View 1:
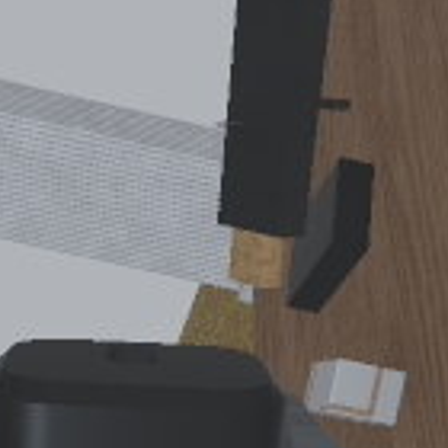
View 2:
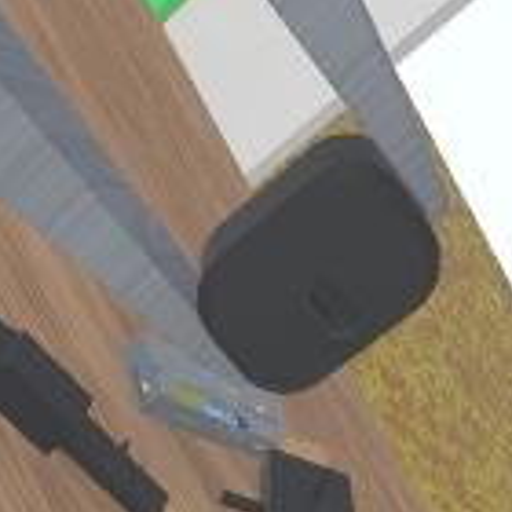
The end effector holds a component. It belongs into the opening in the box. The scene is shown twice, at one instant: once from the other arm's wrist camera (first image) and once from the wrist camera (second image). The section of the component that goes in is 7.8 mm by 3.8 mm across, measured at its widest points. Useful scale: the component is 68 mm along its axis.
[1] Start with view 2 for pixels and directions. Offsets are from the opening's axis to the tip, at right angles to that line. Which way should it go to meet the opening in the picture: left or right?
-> Right
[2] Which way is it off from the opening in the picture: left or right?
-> Left
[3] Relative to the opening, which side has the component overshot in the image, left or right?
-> Left
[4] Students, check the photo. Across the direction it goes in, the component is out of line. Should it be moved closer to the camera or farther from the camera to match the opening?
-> Closer
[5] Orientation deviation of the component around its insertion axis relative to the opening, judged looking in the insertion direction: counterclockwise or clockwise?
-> counterclockwise
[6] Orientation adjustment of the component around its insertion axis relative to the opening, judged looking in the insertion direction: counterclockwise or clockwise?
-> clockwise
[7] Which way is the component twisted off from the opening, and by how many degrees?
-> Counterclockwise, 30°
